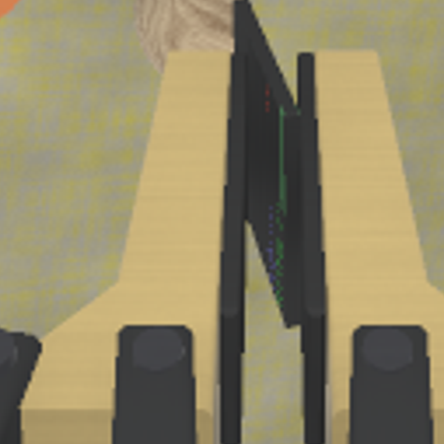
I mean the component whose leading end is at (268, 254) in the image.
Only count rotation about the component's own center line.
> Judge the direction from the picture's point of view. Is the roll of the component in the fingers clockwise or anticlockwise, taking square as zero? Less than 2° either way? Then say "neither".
Anticlockwise

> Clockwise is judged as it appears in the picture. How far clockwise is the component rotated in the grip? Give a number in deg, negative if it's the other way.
-16

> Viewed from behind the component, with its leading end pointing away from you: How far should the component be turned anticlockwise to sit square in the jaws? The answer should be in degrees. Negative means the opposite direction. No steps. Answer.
-16
